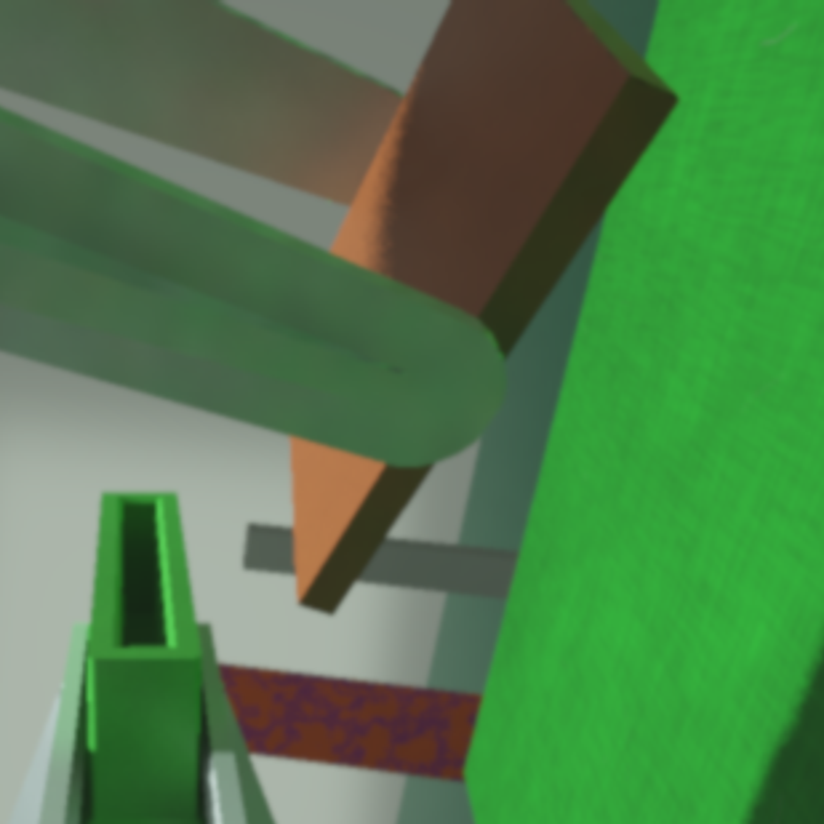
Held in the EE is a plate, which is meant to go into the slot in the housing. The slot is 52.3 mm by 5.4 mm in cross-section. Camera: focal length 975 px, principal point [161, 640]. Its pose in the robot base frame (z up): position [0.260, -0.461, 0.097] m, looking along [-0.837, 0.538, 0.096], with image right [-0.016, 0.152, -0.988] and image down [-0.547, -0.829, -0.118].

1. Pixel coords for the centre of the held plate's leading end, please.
[304, 459]
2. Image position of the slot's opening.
[141, 557]
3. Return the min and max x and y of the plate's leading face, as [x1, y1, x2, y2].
[285, 343, 332, 617]
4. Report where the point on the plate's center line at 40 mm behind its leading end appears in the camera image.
[504, 97]
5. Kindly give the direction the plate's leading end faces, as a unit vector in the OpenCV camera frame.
[-0.33, 0.65, 0.69]
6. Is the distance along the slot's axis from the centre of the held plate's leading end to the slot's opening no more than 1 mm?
no
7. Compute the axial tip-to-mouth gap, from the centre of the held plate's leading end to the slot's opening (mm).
16.3 mm
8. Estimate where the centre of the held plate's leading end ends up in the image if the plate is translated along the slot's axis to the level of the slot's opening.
[295, 591]
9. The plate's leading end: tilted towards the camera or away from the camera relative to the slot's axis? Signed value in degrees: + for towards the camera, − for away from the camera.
-20
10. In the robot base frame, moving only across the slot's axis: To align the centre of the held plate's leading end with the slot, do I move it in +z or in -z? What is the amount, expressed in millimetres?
+z, 20.2 mm
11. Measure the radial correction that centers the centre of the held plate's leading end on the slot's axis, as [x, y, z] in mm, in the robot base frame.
[-5.3, 6.6, 20.2]
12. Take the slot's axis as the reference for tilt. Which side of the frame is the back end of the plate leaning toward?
Right
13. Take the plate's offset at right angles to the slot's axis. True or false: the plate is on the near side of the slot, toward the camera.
True
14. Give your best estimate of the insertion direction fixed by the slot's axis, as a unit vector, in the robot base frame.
[-0.86, -0.51, -0.06]
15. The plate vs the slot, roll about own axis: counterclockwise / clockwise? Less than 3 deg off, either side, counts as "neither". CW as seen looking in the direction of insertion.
neither
